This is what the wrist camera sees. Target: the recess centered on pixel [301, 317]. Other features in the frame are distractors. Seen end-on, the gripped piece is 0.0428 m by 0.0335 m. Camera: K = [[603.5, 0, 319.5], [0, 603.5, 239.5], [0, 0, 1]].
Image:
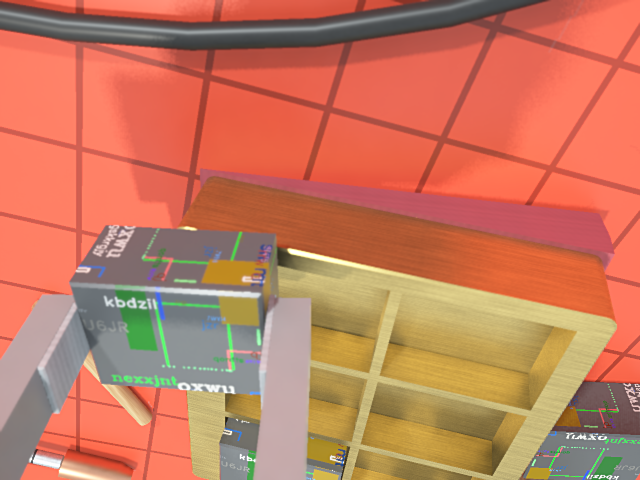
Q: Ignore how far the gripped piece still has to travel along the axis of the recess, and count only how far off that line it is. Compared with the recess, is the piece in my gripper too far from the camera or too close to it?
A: It's too close to the camera.

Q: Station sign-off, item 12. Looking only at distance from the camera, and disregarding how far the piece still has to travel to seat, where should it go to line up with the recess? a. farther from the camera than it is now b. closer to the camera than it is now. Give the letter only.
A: a

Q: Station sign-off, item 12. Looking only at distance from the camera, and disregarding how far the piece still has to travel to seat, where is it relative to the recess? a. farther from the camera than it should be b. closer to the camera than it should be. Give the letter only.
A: b

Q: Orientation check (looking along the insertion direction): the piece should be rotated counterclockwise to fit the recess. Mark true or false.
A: False

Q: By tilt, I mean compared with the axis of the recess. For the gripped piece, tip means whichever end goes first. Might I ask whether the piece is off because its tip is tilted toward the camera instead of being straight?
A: No

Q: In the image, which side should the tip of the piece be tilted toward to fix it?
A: Right

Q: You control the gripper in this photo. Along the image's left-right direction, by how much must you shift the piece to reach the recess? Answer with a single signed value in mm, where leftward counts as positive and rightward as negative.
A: -29.7 mm
